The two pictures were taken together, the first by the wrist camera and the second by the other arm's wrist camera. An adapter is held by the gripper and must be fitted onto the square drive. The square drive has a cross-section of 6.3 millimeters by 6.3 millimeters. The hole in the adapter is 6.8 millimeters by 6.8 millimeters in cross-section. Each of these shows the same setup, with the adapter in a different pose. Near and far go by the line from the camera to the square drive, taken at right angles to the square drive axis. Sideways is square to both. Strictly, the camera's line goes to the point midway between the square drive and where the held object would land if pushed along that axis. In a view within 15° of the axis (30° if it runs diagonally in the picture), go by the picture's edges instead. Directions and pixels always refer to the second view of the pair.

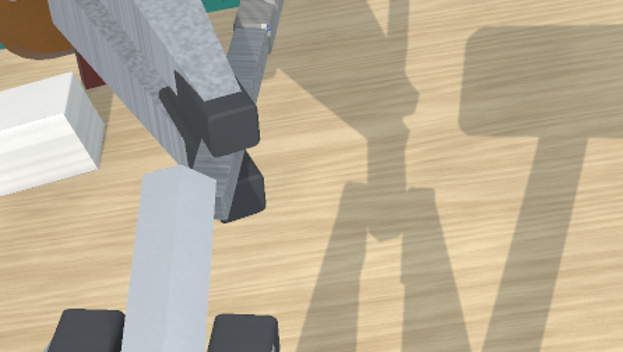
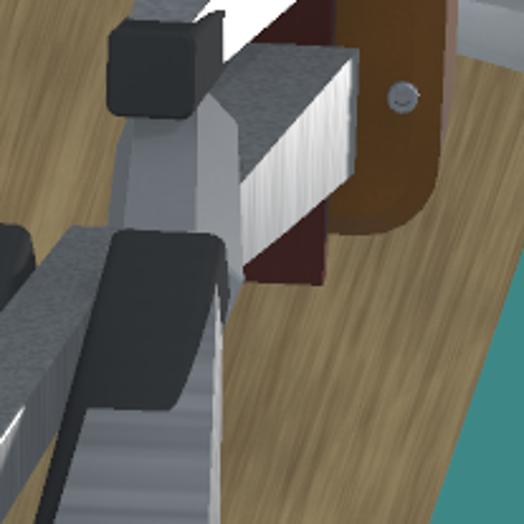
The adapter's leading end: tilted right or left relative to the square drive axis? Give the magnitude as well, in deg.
Right, 10°

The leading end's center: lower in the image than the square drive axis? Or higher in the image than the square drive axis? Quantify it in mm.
Lower, 3.8 mm

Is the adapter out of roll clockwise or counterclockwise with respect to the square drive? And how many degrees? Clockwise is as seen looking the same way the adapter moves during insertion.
Counterclockwise, 19°

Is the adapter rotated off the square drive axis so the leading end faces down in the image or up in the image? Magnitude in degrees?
Down, 7°
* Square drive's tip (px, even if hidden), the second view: (106, 259)

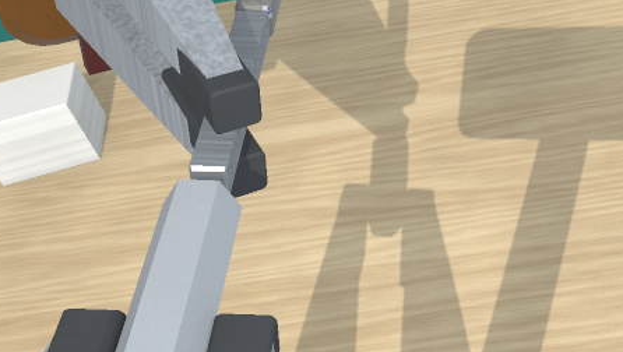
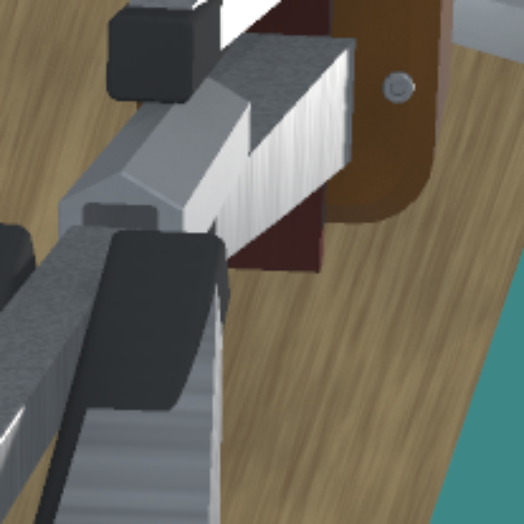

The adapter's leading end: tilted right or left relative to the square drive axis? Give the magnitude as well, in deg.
0°

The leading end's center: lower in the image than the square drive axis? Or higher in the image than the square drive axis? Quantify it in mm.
0.0 mm

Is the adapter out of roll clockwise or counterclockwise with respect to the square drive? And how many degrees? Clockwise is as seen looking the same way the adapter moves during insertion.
0°

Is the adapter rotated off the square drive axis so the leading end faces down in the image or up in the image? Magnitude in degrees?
0°
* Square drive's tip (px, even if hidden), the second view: (106, 259)

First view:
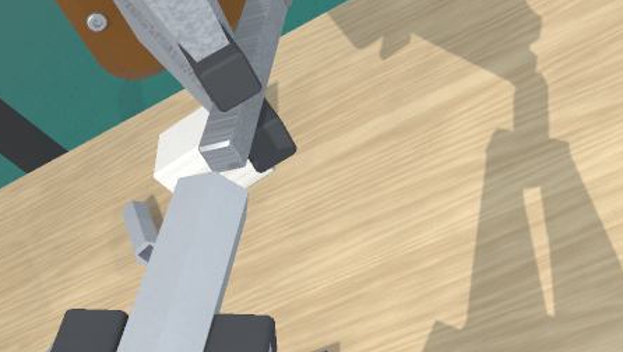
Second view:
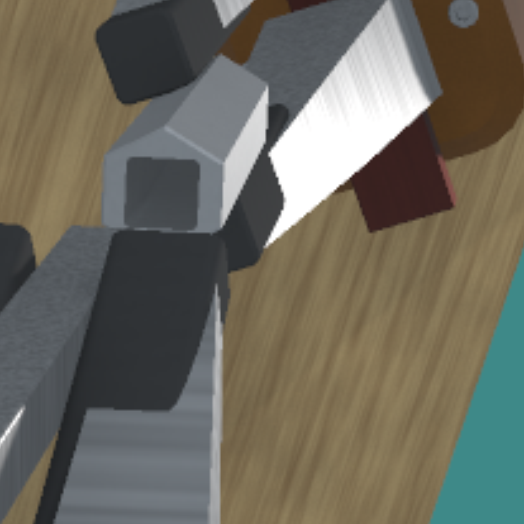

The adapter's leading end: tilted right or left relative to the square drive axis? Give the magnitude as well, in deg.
Right, 2°

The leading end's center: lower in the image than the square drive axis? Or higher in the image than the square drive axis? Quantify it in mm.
Higher, 2.2 mm

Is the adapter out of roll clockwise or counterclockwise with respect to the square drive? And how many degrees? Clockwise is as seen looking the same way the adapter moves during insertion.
Counterclockwise, 1°

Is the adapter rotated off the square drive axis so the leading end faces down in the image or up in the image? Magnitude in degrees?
Up, 3°
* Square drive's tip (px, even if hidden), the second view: (106, 259)

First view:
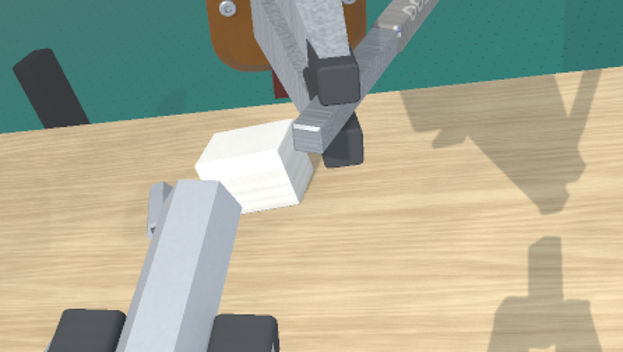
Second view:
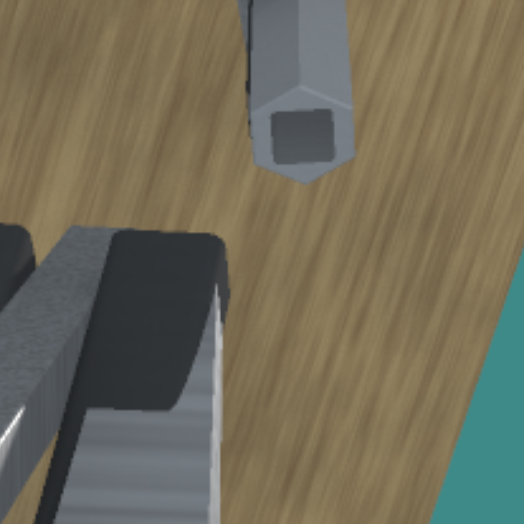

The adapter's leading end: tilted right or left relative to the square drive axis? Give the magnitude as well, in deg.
Right, 15°

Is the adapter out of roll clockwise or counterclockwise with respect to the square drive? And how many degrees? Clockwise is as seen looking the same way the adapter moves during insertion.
Clockwise, 4°

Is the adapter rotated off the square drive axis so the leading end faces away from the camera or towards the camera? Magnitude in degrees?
Away, 10°
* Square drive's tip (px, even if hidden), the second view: (106, 259)
